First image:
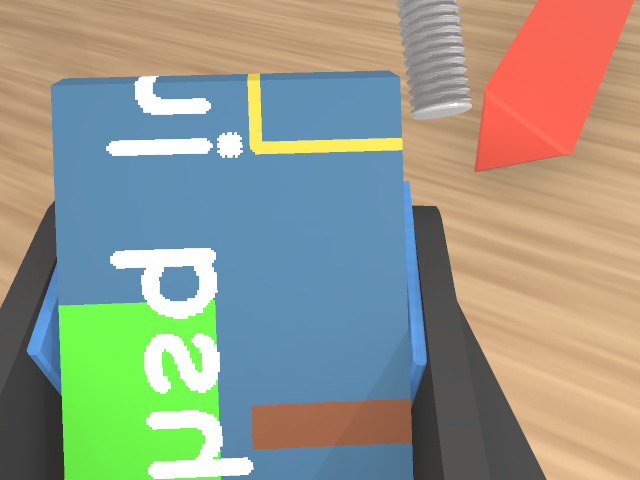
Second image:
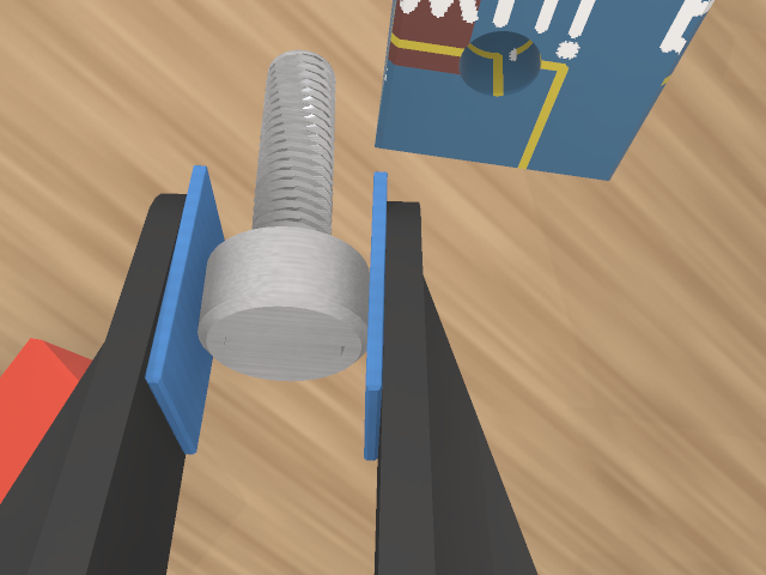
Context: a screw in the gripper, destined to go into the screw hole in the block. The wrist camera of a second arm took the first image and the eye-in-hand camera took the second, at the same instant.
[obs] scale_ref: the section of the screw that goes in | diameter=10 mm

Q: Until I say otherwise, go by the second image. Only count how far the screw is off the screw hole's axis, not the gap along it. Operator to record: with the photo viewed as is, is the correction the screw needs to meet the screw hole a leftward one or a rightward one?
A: Rightward
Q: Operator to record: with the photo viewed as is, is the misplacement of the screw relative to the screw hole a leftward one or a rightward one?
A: Leftward
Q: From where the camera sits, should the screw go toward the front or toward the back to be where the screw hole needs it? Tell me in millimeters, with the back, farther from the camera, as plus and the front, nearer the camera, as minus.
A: -5.2 mm
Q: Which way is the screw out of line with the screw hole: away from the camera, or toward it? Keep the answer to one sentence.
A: It is out of line away from the camera.
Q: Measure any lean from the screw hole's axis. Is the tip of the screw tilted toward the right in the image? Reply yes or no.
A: no
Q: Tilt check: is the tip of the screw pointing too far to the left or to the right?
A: left
